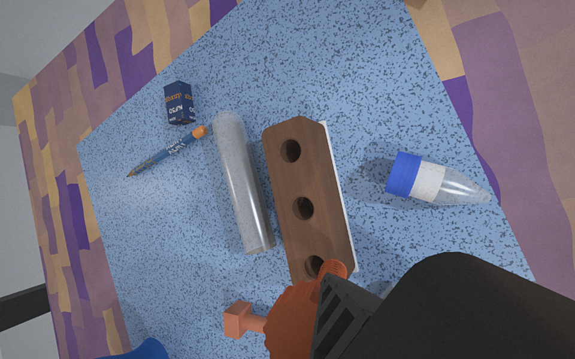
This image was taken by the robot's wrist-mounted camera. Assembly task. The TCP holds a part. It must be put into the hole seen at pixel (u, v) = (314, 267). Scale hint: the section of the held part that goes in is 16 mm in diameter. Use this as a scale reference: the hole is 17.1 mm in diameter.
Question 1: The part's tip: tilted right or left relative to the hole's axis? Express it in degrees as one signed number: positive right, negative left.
-9
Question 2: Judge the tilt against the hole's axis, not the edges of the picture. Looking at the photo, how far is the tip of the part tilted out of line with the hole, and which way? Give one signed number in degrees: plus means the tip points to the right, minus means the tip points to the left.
-9°
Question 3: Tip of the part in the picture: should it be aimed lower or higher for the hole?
lower
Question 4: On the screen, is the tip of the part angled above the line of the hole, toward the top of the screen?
Yes
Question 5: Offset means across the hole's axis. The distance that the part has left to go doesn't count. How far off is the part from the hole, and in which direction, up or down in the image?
9 mm up
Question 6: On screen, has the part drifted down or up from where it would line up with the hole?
Up
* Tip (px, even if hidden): [334, 270]
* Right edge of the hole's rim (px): [326, 270]
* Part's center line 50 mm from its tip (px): [314, 331]
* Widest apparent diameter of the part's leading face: 25 px
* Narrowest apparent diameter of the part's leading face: 21 px
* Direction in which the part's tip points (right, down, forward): [0.33, -0.13, 0.94]
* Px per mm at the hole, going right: 1.4
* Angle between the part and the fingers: 22°
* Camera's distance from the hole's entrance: 17.8 cm
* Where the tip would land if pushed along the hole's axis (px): [341, 260]
